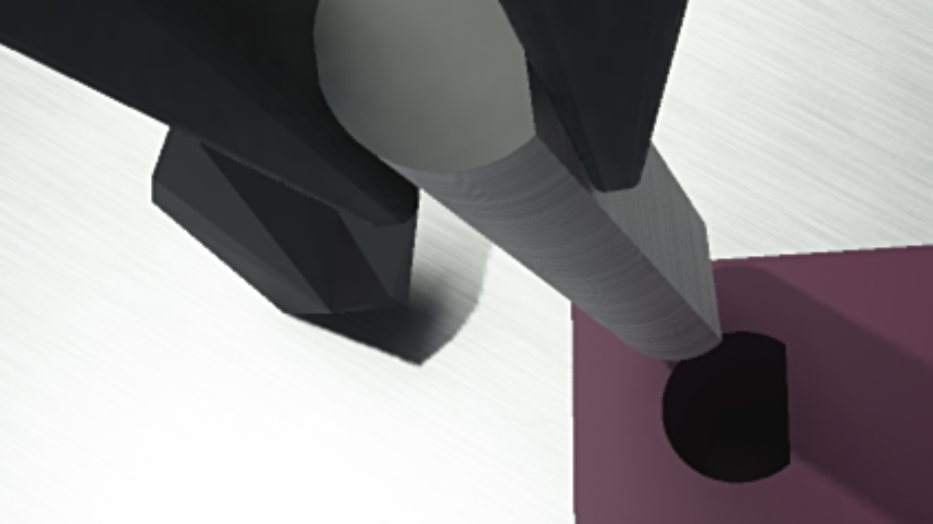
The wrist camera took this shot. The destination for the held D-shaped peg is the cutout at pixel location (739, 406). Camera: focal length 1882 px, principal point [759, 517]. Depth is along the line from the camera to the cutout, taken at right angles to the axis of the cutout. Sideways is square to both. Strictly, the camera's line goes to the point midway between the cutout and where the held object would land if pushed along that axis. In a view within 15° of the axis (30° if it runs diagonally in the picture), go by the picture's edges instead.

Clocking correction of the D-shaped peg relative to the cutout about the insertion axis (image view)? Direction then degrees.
CW 5 deg
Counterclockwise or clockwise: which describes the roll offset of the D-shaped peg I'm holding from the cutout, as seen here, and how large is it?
Counterclockwise, 5°.
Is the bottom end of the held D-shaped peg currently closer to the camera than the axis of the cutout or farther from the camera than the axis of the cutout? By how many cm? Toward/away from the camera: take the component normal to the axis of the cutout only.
1.2 cm farther
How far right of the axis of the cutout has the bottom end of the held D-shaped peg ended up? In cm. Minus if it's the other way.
-0.2
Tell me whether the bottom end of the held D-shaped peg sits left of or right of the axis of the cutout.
Left
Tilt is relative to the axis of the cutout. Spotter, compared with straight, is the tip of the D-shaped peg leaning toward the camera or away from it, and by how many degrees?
Away from the camera, 11°
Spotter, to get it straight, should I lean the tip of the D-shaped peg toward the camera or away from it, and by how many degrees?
Toward the camera, 11°
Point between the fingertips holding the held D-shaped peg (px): [502, 145]
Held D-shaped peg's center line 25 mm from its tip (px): [634, 246]
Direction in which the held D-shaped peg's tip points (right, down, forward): [0.09, 0.03, 1.00]
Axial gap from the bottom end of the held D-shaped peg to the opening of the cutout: 0.9 cm
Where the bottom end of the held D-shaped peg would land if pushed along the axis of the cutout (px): [685, 316]
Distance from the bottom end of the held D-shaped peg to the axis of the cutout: 1.2 cm
